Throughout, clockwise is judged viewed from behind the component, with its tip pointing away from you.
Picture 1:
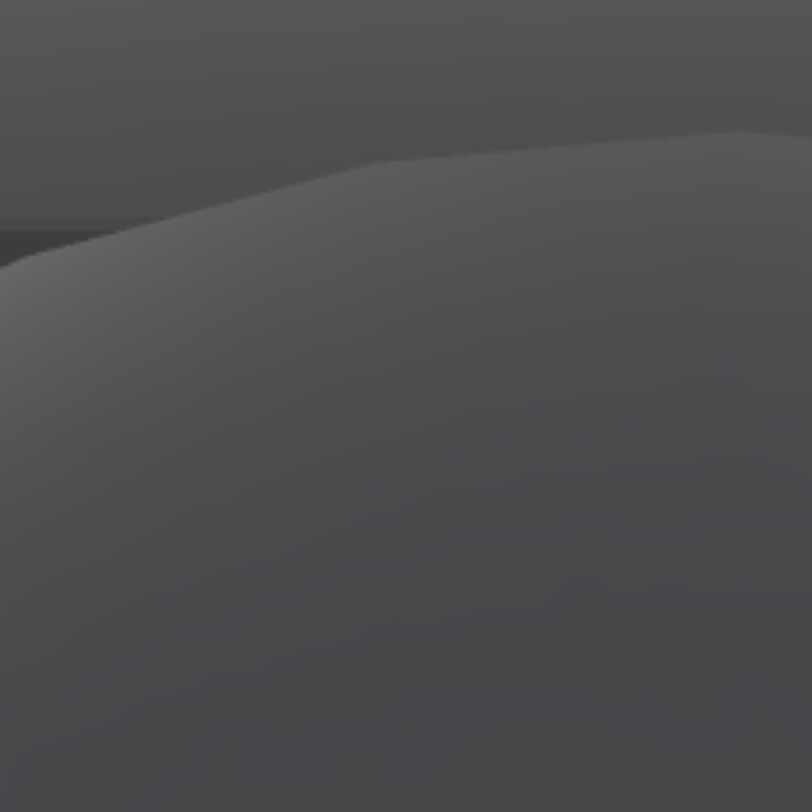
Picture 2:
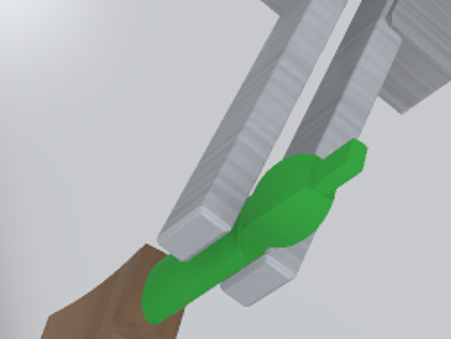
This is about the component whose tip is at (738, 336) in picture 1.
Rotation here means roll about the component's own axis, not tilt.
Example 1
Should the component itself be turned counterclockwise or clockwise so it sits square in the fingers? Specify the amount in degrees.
counterclockwise, 10°
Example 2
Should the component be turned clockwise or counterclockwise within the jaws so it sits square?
counterclockwise
